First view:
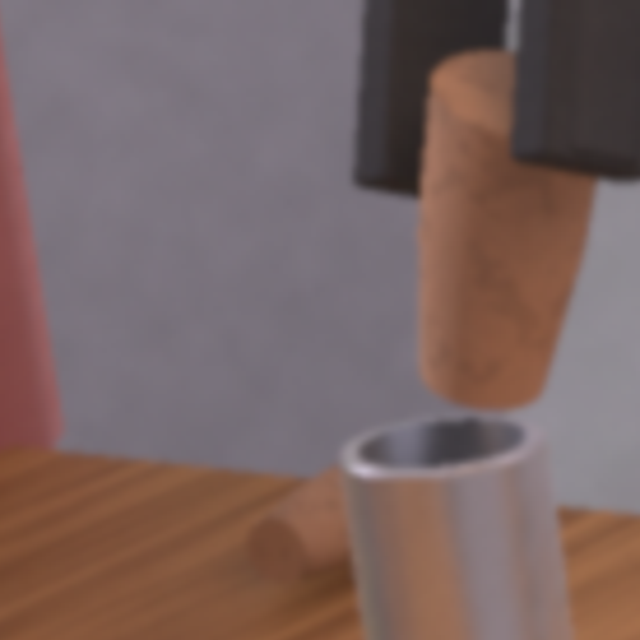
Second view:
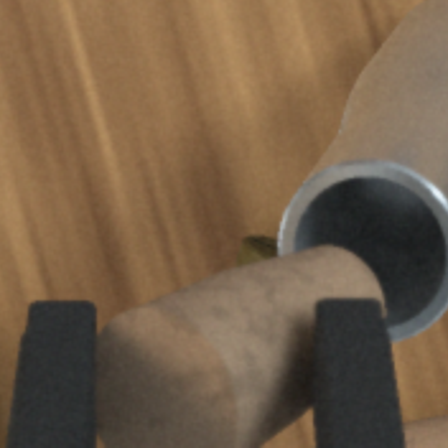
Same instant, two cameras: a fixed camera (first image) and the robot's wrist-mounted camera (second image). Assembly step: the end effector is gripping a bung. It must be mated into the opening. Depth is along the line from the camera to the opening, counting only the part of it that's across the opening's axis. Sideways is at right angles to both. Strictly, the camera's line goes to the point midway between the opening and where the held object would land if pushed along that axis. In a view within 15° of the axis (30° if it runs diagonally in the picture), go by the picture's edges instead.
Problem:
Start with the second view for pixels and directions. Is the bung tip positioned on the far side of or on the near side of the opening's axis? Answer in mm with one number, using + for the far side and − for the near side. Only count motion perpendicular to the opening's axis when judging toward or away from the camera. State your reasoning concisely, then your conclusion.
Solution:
The second view: leading end at (334, 302), opening at (369, 252)
The first view: leading end at (482, 378), opening at (442, 443)
Let g be the gap along the axis, d the offset away from the second view's camera, and s the offset to the right in the second view
s ≈ -0.9 mm
In the second view it looks 5.6 mm out along the axis: 0.29 g + 0.96 d + 0.01 s = 5.6
In the first view it looks 5.3 mm out along the axis: 0.96 g + 0.04 d + 0.27 s = 5.3
Solving: g = 5.6 mm, d = 4.2 mm
So: 4.2

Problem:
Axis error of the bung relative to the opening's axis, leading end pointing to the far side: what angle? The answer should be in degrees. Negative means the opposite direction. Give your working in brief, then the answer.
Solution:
Leading end at (334, 302)
20 mm back along its center line: (218, 367)
If it were straight, that would be at (299, 373)
The difference has a component of 39.4 px to the far side
At about 11.32 px/mm, that's 39.4 / 11.32 = 3.5 mm
Its rear end leans asin(3.5 / 20) = 10° that way, so its leading end points to the near side
So: -10

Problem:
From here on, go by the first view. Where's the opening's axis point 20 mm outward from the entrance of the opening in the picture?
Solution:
(412, 225)

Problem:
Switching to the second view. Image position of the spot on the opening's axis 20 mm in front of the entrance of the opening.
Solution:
(339, 315)

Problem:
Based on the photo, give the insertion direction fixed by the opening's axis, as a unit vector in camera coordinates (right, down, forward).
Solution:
[0.20, -0.05, 0.98]

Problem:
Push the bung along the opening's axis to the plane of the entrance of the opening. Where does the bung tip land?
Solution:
(343, 285)

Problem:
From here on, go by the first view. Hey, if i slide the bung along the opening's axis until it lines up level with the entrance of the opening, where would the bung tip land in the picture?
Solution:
(490, 438)

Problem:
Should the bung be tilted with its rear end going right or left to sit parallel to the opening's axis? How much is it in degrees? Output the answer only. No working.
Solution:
Left, 13°

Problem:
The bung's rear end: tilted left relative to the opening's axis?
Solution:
No
